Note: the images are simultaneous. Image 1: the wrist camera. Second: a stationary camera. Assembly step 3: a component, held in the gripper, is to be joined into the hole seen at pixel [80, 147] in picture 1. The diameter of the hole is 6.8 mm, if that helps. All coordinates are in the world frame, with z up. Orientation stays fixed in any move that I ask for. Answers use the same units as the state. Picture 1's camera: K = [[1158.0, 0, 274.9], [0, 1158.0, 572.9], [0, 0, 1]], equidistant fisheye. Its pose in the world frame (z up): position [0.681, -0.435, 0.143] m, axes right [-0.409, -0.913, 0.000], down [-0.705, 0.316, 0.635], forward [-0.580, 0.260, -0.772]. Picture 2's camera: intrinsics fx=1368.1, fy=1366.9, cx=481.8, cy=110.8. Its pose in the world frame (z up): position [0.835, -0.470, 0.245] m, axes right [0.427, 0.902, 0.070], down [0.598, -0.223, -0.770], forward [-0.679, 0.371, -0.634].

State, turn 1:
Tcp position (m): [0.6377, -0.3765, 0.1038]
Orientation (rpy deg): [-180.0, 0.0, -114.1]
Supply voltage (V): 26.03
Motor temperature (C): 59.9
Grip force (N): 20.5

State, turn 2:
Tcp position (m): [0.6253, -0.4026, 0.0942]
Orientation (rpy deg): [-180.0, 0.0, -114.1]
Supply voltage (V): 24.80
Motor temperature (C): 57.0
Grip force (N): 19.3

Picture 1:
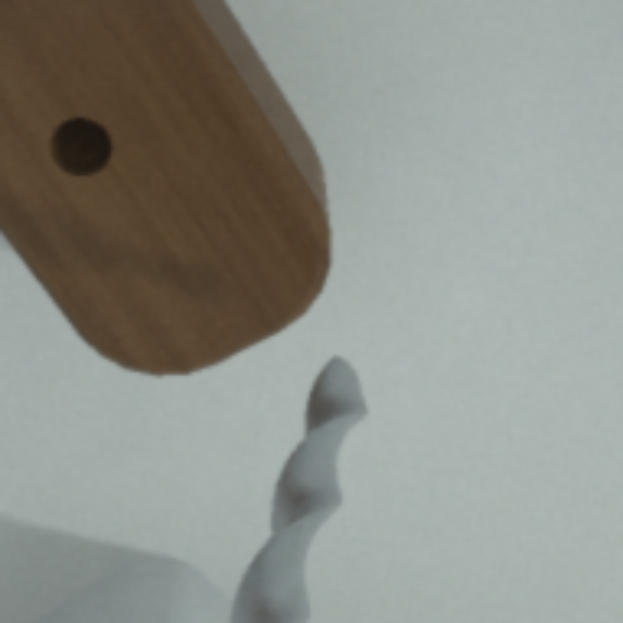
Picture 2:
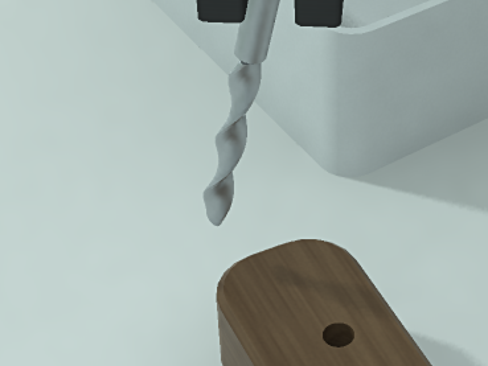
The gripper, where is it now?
[0.6253, -0.4026, 0.0942]

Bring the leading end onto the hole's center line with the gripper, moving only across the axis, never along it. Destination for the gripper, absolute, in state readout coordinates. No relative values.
[0.6583, -0.3860, 0.0942]

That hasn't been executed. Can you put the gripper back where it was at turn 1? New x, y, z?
[0.6377, -0.3765, 0.1038]
